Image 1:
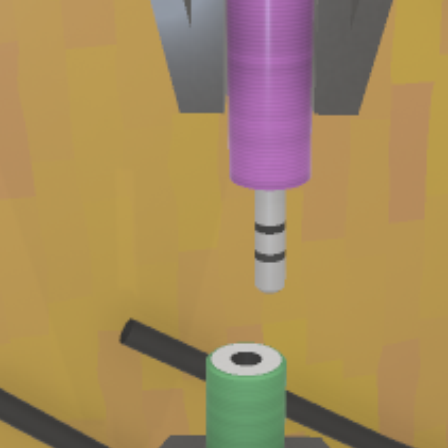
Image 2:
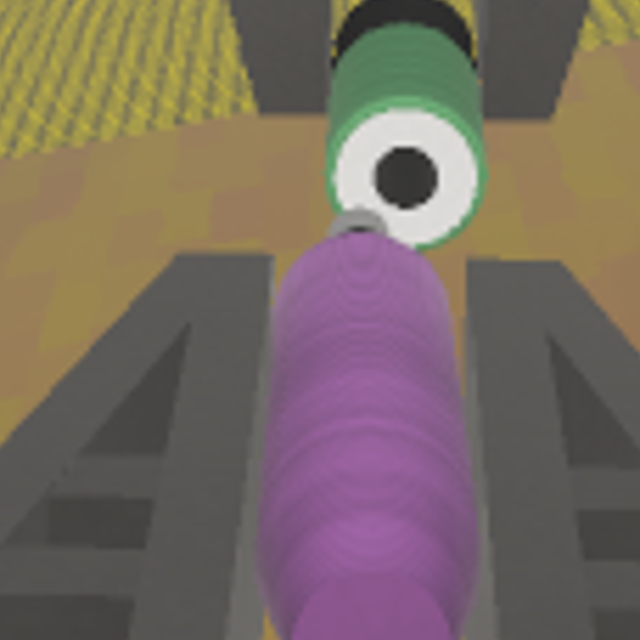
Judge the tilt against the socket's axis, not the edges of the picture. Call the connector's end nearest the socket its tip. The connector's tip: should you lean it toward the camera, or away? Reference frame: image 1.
toward
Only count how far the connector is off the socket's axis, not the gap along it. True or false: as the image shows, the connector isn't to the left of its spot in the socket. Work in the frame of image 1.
True
